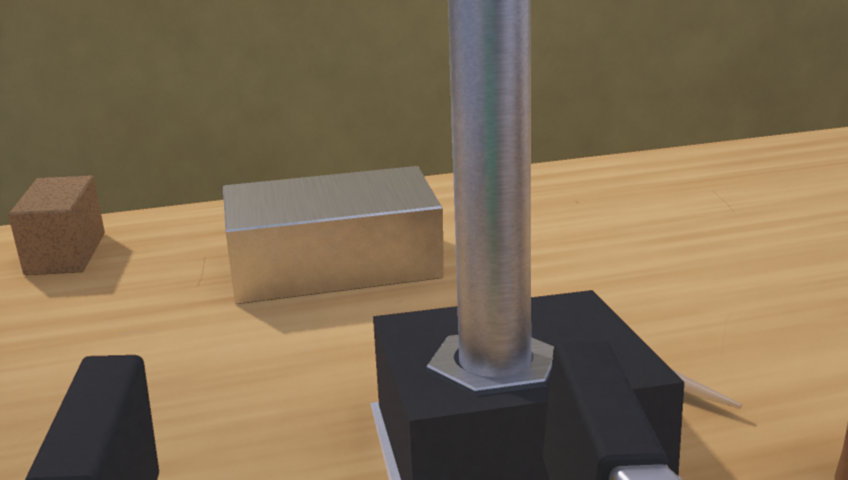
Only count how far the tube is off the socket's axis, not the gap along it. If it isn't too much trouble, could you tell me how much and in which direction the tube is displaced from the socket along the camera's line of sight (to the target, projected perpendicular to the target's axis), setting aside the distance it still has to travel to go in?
2.1 mm toward the camera
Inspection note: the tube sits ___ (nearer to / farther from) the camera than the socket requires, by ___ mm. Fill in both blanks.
Nearer to, 2.1 mm
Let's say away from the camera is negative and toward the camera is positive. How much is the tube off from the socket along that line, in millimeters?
+2.1 mm
